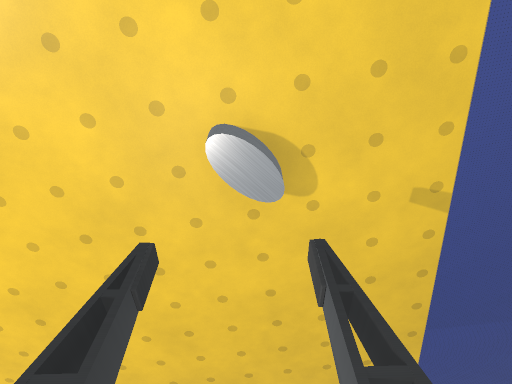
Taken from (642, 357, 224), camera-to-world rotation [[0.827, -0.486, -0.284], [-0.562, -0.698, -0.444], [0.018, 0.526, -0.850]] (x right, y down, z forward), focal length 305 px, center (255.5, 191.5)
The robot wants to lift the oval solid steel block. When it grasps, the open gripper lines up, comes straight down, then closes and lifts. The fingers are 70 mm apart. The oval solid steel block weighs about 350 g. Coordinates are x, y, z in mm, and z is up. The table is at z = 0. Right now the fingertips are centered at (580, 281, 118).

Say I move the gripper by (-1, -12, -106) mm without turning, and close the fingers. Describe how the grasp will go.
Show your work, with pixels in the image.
Open fingertips: (202, 167) and (291, 166)
Their height above the table: 12 mm
Way in: clear.
The fingers overlap it by 9 mm from their tips.
Width at the pads: 52 mm
Once gripped, the pads press on it about 20° from head-on.
Weight: about 350 g
Center of mass: (246, 164), 1 mm horizontally from the middle of where it's gripped
The pads can hold that.
Answer: It's held firmly, and lifts cleanly.
